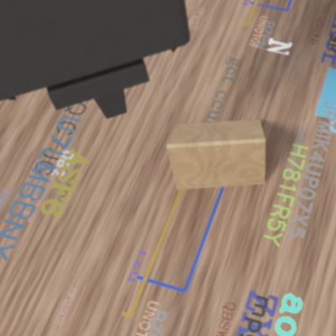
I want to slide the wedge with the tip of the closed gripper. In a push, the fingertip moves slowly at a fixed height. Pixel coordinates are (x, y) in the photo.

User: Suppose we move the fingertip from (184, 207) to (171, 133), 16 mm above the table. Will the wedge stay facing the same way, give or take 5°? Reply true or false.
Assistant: false
